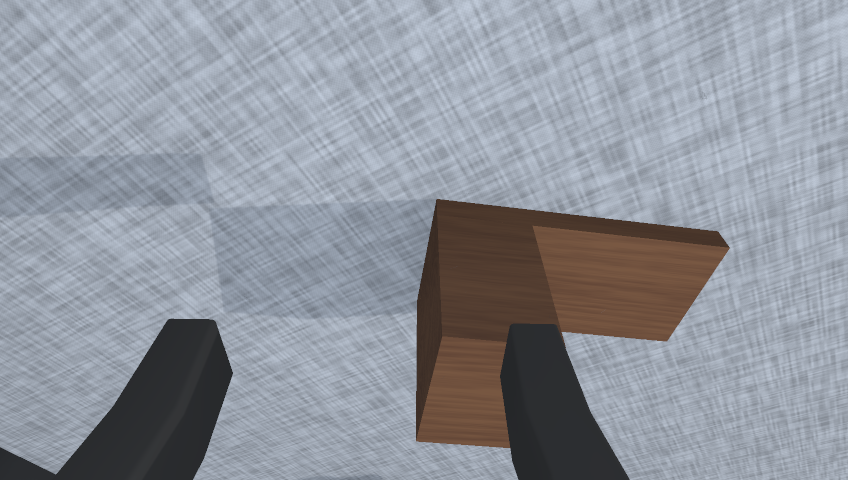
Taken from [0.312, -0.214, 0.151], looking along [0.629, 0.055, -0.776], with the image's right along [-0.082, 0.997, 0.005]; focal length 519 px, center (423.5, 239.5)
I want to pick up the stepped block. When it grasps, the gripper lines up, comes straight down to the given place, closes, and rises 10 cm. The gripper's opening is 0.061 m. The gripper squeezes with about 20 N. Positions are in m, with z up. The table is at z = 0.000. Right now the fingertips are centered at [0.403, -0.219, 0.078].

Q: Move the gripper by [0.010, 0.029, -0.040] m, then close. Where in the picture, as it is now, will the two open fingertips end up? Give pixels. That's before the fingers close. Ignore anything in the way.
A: [372, 266] and [580, 269]

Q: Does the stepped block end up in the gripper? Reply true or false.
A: true

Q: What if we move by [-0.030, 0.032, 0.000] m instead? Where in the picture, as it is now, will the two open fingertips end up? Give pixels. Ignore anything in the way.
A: [378, 251] and [705, 257]

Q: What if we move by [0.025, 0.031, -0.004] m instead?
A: [367, 405] and [603, 407]

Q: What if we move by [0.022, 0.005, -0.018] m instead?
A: [276, 349] and [501, 352]

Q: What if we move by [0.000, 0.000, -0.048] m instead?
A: [273, 217] and [483, 221]
